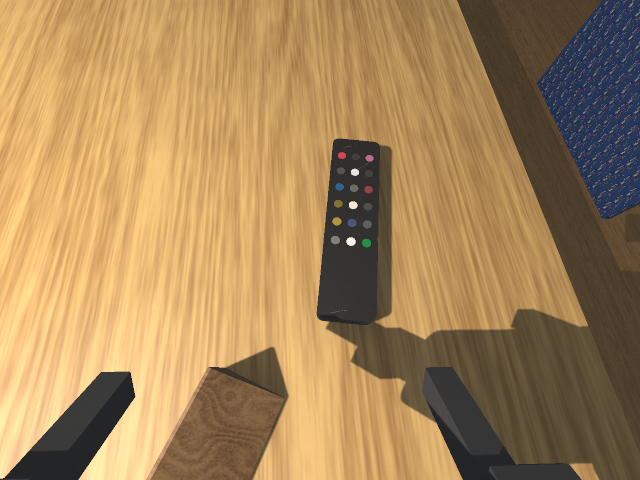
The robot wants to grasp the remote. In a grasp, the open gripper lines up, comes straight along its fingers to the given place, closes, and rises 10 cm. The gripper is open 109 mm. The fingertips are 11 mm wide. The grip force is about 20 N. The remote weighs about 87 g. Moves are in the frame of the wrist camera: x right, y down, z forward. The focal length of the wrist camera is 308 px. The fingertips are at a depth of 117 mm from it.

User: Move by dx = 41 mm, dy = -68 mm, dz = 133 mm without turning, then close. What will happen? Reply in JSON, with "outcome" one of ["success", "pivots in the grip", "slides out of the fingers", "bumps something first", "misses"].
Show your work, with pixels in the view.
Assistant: Open fingertips: (284, 221) and (418, 222)
Their height above the table: 10 mm
Way in: clear.
The fingers overlap it by 13 mm from their tips.
Width at the pads: 43 mm
Once gripped, the pads press on it about 5° from head-on.
Weight: about 87 g
Center of mass: (350, 223)
The pads can hold that.
Answer: {"outcome": "success"}

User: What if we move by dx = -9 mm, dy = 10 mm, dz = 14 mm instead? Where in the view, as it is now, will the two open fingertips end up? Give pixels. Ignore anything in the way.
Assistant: (131, 390) and (390, 386)

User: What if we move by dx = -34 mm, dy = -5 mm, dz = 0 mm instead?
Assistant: (43, 369) and (334, 365)

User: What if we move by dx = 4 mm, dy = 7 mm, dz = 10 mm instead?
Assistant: (159, 389) and (424, 384)

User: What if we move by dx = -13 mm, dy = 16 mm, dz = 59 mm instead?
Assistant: (174, 362) and (367, 359)

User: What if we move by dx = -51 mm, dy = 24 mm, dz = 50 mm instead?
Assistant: (96, 383) and (300, 380)

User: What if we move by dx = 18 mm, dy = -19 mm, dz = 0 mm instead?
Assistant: (182, 330) and (468, 327)

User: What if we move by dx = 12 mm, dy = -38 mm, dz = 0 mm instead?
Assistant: (165, 281) and (452, 280)
